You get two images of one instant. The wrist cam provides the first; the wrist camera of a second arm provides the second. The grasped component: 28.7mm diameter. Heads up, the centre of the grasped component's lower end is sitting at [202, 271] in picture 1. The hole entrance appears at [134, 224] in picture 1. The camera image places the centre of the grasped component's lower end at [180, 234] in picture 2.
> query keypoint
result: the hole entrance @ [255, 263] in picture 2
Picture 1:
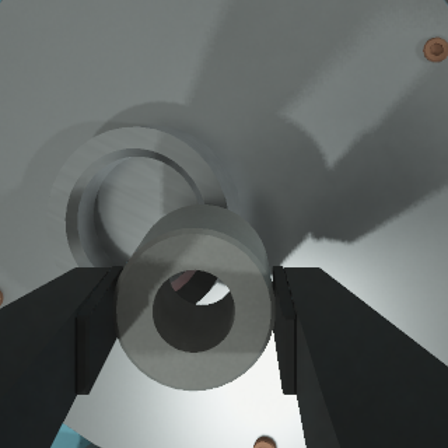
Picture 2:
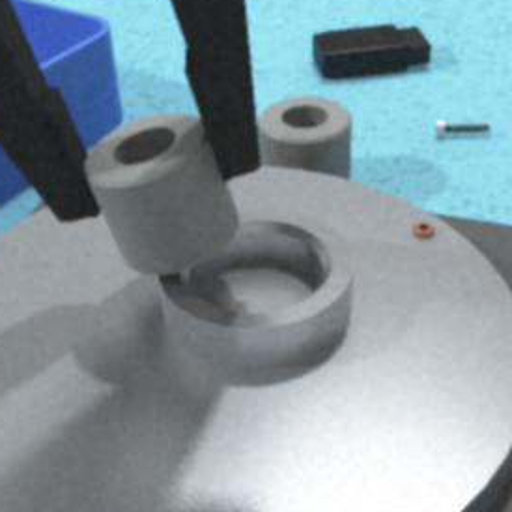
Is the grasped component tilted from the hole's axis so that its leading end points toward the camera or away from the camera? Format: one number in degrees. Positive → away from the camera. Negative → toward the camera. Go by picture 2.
-1.0
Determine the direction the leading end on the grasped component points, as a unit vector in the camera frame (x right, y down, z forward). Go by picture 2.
[0.28, 0.76, 0.59]
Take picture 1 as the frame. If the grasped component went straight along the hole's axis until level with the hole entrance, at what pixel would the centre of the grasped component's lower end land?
[206, 267]
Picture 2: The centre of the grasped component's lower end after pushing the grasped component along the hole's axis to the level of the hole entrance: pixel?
[181, 246]
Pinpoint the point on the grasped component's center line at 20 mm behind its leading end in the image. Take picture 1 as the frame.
[195, 302]
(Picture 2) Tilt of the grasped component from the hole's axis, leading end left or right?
right
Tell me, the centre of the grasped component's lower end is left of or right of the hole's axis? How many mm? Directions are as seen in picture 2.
left, 16.7 mm
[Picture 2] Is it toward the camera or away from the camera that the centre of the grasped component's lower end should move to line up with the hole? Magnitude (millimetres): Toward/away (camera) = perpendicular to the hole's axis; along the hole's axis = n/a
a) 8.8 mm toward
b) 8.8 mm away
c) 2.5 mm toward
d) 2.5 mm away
a
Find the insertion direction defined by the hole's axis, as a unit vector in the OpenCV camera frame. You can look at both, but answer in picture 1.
[0.23, 0.01, 0.97]
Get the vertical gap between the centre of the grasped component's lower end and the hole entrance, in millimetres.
3.4 mm
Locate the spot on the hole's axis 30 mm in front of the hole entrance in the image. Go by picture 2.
[249, 148]
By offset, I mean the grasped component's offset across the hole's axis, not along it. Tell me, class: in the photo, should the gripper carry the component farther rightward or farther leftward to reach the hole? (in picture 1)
It should carry it farther leftward.
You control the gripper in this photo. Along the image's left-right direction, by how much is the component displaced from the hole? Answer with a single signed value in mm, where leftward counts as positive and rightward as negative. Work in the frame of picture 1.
-16.9 mm
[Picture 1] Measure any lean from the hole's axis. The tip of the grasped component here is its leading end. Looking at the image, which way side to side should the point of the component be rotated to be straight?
Right
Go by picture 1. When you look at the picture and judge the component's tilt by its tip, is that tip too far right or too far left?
The tip is too far left.
